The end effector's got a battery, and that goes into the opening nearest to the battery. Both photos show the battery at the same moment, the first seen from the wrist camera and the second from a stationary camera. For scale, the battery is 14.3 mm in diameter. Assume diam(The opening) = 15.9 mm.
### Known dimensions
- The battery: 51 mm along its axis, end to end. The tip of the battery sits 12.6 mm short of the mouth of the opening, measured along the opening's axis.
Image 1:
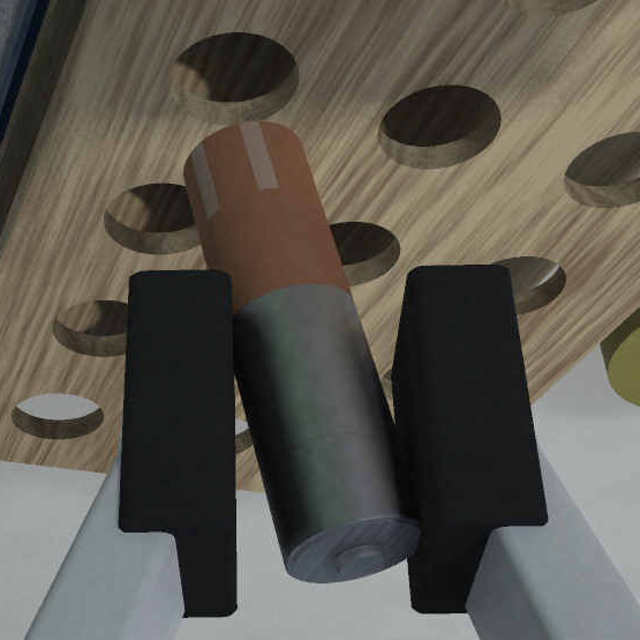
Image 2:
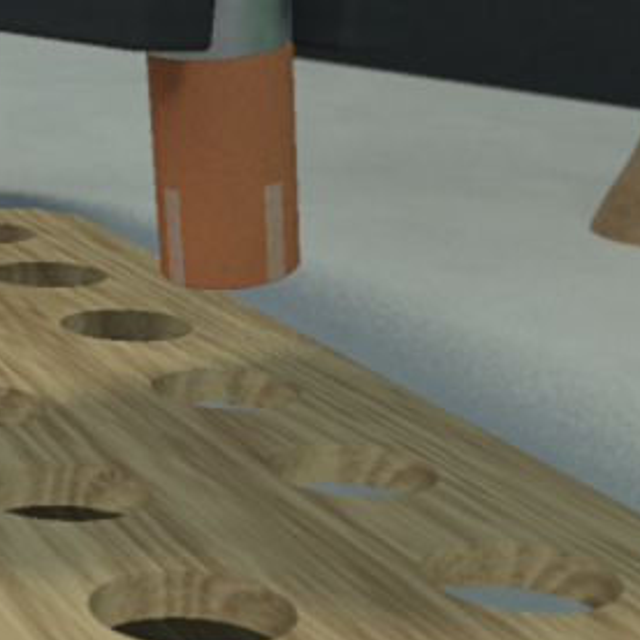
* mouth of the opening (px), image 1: [234, 80]
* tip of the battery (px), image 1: [242, 161]
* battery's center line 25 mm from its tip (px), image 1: [295, 338]
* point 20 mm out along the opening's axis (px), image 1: [244, 210]
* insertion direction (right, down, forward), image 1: [-0.06, -0.83, 0.55]
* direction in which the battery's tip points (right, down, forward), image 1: [-0.22, -0.82, 0.53]
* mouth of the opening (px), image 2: [225, 388]
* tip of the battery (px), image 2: [230, 269]
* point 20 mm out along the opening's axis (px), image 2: [239, 198]
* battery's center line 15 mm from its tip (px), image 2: [222, 125]
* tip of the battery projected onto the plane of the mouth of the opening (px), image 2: [221, 388]
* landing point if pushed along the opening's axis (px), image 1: [236, 82]
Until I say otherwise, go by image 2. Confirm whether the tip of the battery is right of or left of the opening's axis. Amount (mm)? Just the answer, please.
0.4 mm left
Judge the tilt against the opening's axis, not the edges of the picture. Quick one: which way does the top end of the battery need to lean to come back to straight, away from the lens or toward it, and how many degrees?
Away from the lens, 7°
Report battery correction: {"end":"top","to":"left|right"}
{"end":"top","to":"right"}
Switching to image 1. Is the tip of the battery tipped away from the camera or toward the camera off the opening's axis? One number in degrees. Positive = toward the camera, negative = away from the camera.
1
